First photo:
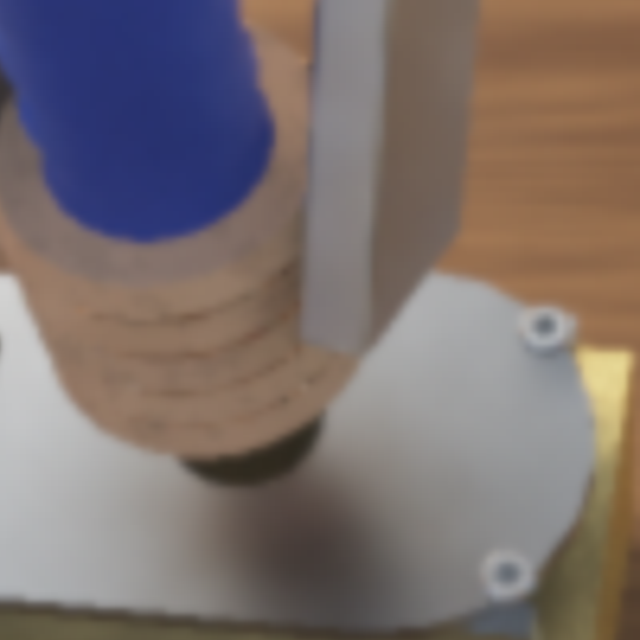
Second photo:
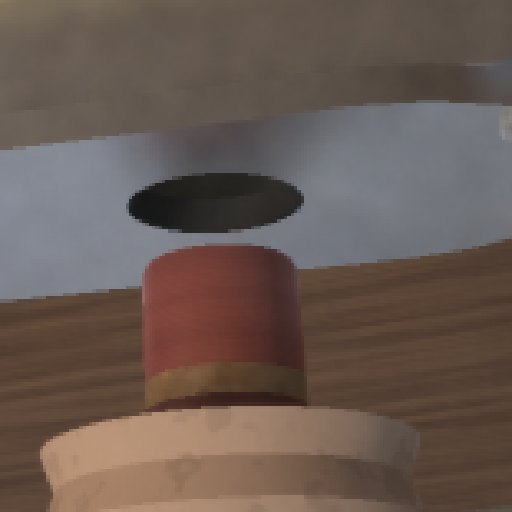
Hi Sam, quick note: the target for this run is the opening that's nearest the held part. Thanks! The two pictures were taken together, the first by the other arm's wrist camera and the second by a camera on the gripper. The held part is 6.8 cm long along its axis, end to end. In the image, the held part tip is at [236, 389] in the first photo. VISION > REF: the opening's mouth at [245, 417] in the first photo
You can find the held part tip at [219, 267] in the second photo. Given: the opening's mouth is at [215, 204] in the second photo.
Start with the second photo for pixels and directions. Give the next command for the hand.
It's lined up and straight, so push it straight in.
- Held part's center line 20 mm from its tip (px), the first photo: [194, 256]
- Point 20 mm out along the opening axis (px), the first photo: [204, 289]
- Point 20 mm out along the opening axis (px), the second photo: [231, 499]
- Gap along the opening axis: 5 mm
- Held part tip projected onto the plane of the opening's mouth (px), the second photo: [215, 204]
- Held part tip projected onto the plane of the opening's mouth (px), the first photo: [245, 417]

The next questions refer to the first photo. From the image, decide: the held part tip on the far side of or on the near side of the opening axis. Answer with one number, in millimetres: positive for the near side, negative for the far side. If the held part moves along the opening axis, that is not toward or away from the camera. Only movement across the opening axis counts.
0

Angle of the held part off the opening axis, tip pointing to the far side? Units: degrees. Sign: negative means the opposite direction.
0.0
